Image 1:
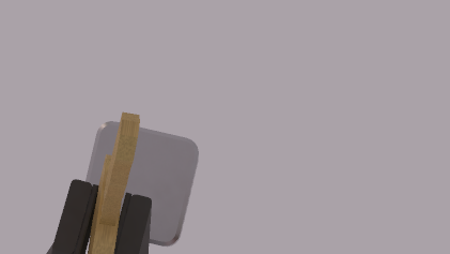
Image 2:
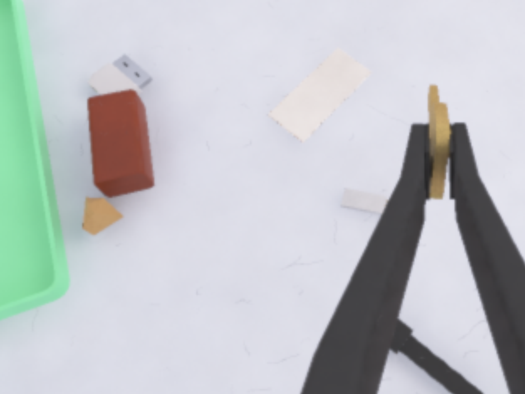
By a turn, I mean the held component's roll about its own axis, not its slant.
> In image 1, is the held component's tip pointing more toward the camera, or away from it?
Toward

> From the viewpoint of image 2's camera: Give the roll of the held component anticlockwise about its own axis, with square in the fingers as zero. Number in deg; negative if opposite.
-6

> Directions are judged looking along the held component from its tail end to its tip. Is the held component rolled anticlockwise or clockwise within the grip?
Clockwise
